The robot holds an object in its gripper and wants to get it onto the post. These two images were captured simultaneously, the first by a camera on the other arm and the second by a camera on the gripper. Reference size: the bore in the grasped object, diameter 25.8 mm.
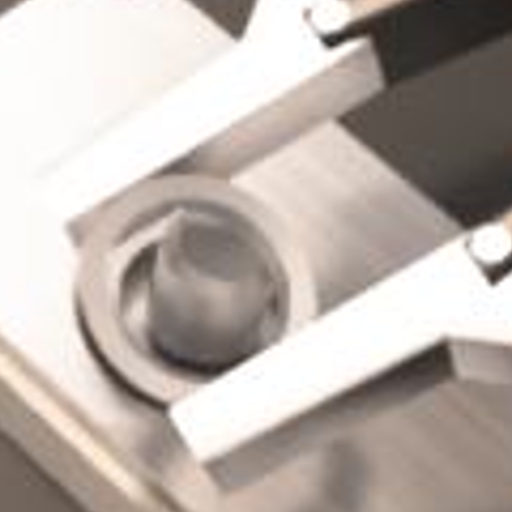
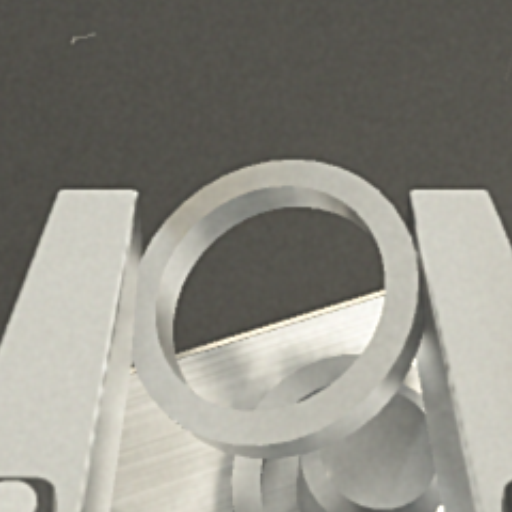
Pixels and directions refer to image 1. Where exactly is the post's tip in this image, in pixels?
[224, 243]

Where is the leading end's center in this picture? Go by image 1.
[187, 301]

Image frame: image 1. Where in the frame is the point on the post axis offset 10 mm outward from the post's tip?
[237, 200]

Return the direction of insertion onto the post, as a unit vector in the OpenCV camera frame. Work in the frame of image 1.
[-0.14, 0.62, 0.77]

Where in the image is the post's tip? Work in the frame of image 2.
[378, 446]

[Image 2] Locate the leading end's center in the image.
[280, 309]

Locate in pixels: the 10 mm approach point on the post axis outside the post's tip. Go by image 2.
[388, 416]

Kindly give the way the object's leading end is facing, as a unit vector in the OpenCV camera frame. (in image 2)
[0.32, 0.55, 0.77]

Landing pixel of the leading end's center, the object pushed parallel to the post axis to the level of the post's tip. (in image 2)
[279, 333]

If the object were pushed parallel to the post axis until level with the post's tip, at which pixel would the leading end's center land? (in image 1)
[179, 329]

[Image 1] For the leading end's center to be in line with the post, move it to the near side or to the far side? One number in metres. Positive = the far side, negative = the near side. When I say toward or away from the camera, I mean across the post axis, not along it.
0.017

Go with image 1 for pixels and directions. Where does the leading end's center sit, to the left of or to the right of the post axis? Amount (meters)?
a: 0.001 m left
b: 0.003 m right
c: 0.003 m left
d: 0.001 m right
c

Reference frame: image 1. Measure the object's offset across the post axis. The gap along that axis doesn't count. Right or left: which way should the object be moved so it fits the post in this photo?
right

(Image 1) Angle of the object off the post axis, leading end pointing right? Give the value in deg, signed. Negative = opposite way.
-12

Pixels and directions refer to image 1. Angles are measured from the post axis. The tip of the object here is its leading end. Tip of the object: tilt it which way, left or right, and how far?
12° to the right

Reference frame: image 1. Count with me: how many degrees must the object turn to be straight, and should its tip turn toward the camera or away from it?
14 degrees, toward the camera.
